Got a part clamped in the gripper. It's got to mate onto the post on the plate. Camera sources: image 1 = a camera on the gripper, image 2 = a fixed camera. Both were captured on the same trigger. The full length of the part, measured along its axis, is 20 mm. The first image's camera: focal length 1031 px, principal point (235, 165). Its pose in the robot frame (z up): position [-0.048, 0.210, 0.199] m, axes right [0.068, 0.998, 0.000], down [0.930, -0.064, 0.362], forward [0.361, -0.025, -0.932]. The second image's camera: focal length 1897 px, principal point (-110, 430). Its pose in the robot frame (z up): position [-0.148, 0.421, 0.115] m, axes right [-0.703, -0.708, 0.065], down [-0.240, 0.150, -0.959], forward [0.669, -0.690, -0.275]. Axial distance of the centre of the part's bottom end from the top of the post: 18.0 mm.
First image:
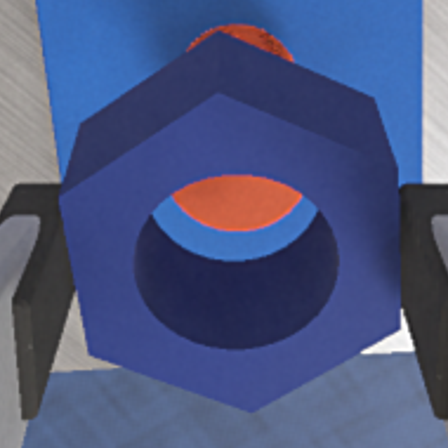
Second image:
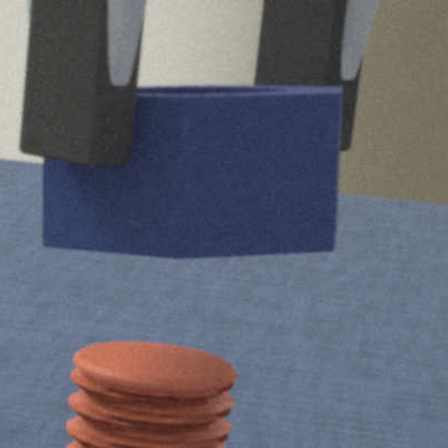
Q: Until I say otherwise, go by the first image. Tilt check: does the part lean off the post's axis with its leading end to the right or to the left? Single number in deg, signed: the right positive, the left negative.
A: -1

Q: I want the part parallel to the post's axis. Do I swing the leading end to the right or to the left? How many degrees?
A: Right, 1°

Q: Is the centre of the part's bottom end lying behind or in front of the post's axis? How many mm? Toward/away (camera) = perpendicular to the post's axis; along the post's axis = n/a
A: In front, 4.1 mm

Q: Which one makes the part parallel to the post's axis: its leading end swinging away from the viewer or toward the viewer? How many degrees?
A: Away, 6°

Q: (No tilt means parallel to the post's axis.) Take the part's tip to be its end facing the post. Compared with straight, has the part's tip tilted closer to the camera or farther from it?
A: Closer to the camera.

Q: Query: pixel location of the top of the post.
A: (237, 164)

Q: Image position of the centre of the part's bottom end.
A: (234, 184)

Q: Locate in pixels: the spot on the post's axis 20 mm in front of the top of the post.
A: (237, 218)

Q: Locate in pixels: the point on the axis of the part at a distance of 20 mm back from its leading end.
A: (236, 264)

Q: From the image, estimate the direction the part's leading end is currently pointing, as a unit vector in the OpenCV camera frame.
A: [-0.01, -0.45, 0.89]

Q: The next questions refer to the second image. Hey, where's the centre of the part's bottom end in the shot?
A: (193, 240)

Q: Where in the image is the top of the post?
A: (155, 359)

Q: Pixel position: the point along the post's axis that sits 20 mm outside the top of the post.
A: (170, 220)

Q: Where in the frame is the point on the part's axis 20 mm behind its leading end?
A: (196, 93)

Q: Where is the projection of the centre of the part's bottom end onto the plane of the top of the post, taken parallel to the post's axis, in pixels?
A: (179, 366)

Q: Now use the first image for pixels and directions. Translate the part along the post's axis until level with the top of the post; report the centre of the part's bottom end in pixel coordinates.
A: (234, 139)

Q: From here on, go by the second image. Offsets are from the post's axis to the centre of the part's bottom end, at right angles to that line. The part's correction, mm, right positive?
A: -3.4 mm

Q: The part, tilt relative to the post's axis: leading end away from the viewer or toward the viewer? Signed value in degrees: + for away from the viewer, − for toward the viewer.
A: -3

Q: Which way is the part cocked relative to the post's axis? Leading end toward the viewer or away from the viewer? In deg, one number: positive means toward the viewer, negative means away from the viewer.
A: 3
